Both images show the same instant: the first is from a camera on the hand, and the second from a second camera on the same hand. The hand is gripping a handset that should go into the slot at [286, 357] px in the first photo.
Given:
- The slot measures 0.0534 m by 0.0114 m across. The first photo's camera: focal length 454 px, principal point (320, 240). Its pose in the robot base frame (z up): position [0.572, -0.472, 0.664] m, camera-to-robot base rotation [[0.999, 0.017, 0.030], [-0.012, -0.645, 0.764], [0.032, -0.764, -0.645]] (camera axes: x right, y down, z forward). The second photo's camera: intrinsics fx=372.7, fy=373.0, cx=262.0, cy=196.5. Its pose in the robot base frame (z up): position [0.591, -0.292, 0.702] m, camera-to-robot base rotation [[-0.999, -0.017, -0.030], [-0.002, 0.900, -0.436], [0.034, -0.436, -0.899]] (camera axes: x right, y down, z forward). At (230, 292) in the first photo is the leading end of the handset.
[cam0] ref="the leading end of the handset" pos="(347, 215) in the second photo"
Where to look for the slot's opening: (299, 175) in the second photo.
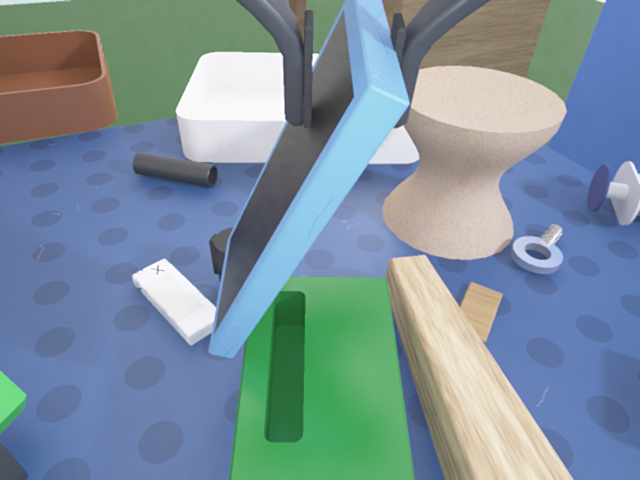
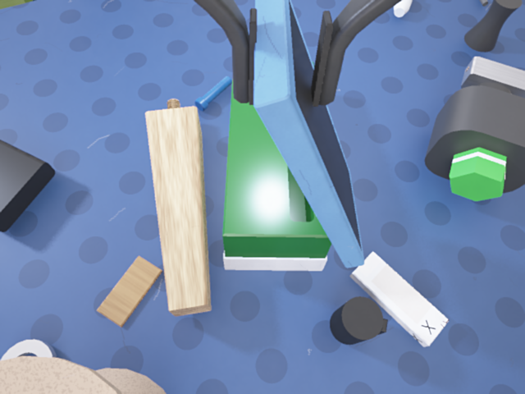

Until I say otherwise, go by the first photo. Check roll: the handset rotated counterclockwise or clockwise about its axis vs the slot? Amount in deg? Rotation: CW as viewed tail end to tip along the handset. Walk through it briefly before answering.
Across its tip, its midline runs from (220, 289) to (240, 295)
Matched to the slot, that would run from (220, 289) to (240, 295)
So it's rolled about 0°
So: 0°

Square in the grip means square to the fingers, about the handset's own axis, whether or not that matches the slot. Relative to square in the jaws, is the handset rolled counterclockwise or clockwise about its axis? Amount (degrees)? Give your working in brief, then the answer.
Across its tip, its midline runs from (220, 289) to (240, 295)
Square in the fingers, that would run from (220, 289) to (240, 295)
So it's rolled about 0°
So: 0°

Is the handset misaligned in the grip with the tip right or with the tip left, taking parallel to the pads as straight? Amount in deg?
left, 24°

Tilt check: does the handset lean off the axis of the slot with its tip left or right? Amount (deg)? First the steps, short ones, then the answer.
Tip at (230, 292)
50 mm back along its center line: (284, 197)
If it were straight, that would be at (210, 185)
The difference has a component of 71.8 px right
At about 3.59 px/mm, that's 71.8 / 3.59 = 20.0 mm
Its tail end leans asin(20.0 / 50) = 24° that way, so its tip points left
So: left, 24°

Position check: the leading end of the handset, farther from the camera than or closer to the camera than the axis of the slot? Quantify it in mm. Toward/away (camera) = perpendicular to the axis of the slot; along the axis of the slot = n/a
farther, 27.8 mm

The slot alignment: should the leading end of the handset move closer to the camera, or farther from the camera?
closer
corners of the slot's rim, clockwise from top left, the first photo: (274, 290), (305, 291), (303, 442), (263, 442)
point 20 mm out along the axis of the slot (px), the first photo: (285, 324)
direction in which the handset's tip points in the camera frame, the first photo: [-0.44, 0.62, 0.66]
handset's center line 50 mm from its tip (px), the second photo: (320, 152)
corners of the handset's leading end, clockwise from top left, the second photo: (333, 174), (349, 171), (364, 264), (346, 267)
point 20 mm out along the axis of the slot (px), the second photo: (304, 149)
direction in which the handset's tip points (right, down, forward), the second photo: [0.37, 0.50, 0.78]
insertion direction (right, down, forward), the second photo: [-0.03, 0.54, 0.84]
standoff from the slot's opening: 1.9 mm
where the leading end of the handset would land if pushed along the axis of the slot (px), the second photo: (346, 217)
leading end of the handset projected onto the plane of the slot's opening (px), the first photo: (231, 295)

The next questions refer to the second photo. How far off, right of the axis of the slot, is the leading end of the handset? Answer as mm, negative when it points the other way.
+27.9

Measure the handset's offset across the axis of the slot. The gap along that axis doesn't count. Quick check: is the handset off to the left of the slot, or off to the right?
It's off to the right.

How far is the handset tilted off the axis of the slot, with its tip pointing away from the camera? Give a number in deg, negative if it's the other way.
+9

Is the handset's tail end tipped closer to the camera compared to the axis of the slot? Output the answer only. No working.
yes

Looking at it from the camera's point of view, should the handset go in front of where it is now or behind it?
behind

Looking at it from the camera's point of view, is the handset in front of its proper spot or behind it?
front
